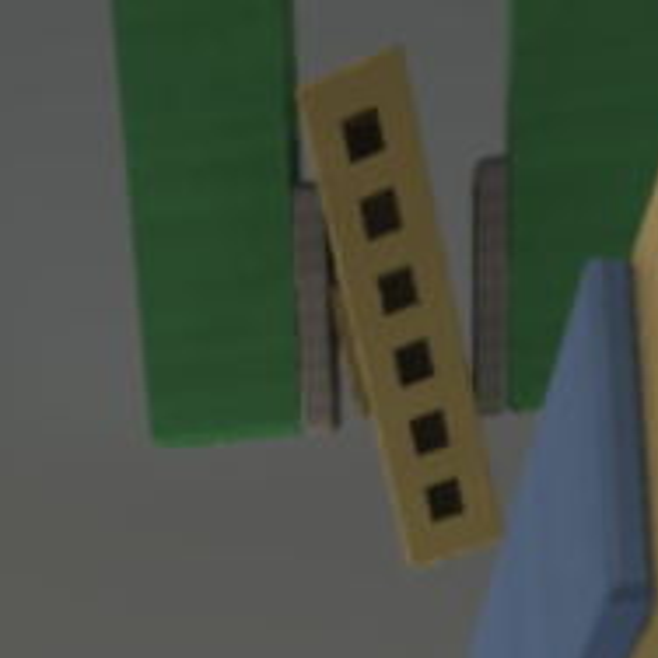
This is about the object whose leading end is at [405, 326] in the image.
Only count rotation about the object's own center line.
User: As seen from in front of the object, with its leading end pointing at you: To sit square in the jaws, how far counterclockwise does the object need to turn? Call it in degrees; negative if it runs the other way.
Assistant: -13

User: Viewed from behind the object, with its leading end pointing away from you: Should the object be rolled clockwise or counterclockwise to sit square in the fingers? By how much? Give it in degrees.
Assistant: counterclockwise, 13°

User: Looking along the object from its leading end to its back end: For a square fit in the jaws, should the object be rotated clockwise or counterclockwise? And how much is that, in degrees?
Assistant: clockwise, 13°

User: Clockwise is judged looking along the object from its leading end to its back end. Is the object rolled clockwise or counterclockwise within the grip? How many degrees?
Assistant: counterclockwise, 13°
